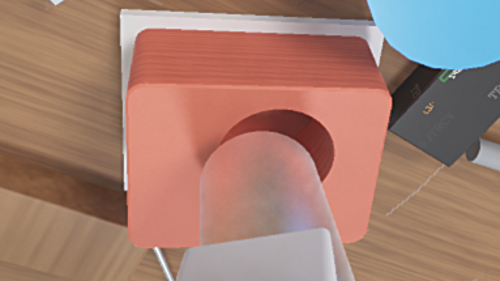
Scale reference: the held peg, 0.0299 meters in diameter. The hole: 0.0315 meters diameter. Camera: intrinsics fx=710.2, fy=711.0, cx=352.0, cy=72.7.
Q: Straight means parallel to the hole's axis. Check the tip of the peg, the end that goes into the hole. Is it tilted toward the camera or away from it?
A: Away from it
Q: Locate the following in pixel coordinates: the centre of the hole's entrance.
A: [276, 158]
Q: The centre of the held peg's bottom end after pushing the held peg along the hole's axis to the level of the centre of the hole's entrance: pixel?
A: [256, 161]
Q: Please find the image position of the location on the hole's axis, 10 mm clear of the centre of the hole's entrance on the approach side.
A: [280, 182]
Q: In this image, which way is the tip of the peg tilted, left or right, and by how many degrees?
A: Left, 2 degrees
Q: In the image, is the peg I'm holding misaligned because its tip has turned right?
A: No
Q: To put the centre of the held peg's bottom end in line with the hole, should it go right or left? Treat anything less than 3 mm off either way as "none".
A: Right
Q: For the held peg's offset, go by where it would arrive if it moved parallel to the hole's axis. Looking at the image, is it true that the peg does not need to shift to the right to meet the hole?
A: No
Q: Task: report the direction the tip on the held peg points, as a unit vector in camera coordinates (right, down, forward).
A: [-0.20, -0.32, 0.93]
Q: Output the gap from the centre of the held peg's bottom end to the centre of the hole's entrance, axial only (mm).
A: 10.1 mm
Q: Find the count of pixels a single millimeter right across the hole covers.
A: 3.8
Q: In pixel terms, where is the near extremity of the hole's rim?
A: [270, 109]
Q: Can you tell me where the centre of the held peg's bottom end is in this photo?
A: [259, 185]
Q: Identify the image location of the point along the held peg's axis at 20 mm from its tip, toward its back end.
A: [266, 226]
